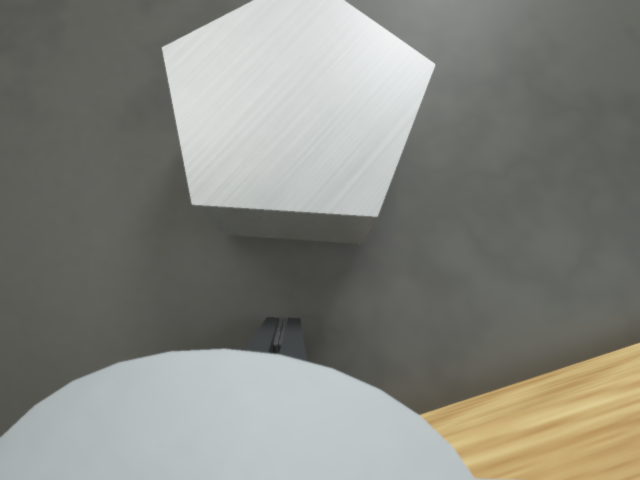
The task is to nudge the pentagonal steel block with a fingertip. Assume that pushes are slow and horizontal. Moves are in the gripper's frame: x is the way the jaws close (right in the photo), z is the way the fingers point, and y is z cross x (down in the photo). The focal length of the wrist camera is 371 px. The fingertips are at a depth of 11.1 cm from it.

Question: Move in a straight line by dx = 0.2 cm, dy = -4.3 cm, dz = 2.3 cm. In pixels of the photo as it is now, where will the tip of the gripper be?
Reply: [298, 177]

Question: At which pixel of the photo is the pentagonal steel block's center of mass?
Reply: [298, 128]

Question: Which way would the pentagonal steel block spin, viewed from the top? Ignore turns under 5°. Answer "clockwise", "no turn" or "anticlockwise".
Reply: no turn

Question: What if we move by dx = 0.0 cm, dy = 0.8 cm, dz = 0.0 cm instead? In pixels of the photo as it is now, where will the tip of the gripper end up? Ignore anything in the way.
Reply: [283, 353]
